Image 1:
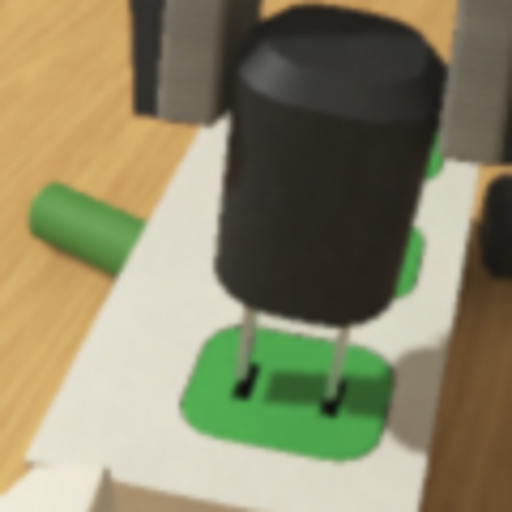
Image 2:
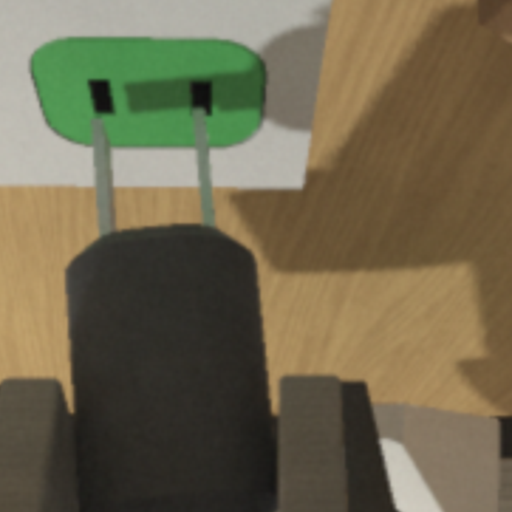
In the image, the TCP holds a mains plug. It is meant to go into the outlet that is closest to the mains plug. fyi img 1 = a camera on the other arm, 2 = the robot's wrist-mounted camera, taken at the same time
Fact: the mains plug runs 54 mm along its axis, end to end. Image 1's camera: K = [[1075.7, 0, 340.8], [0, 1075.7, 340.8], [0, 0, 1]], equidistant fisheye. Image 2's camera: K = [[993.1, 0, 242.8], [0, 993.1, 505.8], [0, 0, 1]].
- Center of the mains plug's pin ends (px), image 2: [150, 125]
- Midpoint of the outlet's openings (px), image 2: [151, 97]
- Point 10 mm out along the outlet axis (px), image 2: [150, 169]
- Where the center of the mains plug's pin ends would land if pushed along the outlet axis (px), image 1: [287, 392]
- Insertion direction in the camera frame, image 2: [0.00, -0.98, 0.20]
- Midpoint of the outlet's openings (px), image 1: [289, 389]
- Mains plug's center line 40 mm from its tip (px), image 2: [174, 426]

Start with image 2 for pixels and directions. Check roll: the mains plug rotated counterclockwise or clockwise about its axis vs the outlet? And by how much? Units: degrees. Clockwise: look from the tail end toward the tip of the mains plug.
Counterclockwise, 3 degrees

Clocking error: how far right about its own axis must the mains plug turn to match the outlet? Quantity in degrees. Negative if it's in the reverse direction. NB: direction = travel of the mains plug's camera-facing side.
3

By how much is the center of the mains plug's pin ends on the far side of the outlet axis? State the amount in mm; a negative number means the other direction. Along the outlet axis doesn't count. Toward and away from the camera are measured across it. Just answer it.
0.6
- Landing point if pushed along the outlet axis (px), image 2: [150, 100]
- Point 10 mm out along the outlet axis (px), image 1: [291, 339]
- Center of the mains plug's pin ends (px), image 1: [288, 374]

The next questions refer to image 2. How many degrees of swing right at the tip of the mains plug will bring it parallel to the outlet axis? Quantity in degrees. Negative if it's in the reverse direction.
5

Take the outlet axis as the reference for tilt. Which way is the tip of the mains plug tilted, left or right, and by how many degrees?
Left, 5 degrees
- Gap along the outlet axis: 3.5 mm
